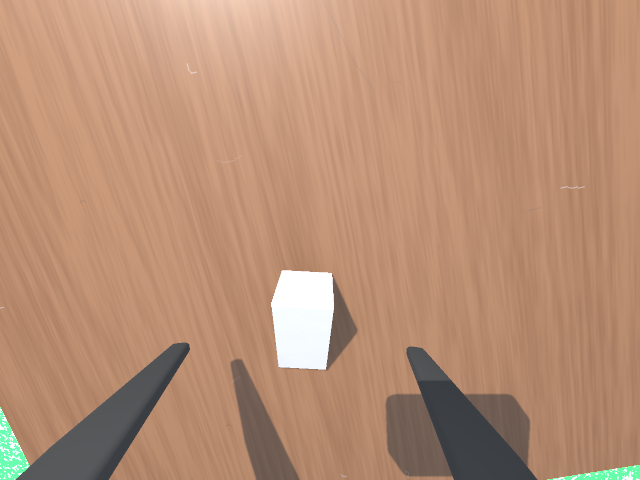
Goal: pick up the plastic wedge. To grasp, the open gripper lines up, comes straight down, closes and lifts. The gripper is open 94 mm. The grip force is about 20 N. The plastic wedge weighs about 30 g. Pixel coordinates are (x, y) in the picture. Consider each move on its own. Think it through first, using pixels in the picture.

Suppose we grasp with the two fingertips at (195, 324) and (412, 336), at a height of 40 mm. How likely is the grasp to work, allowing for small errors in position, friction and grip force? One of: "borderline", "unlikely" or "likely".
Way in: clear.
Between the pads: nothing. They close 5 mm short of it.
Answer: unlikely

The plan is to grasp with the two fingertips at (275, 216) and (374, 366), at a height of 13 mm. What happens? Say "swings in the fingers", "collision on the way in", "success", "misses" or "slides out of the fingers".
Way in: clear.
The fingers overlap it by 28 mm from their tips.
They meet a corner or a slope.
That's too steep for friction to hold.
Answer: slides out of the fingers

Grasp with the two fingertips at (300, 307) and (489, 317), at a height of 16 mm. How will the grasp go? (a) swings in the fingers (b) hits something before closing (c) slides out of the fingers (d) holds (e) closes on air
Way in: a finger hits the plastic wedge at (291, 320).
Answer: b
